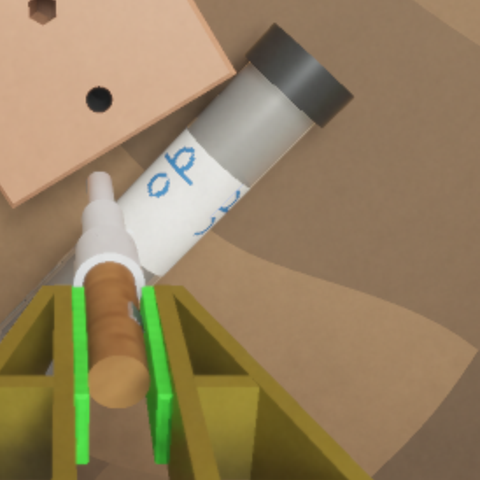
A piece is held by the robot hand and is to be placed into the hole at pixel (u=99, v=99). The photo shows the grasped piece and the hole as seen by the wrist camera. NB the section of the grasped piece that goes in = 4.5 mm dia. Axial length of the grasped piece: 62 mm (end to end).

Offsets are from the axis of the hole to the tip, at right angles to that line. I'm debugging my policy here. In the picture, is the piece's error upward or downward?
Downward

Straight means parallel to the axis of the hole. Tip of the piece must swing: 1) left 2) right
2

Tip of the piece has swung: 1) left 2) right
1

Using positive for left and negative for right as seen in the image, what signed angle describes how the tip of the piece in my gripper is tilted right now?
4°

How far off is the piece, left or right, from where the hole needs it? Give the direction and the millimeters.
0.9 mm right

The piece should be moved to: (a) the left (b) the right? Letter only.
a

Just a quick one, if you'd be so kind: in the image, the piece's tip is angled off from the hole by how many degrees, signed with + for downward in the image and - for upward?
-8°

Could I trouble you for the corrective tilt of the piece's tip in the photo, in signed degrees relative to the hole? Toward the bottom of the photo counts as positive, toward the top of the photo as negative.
+8°
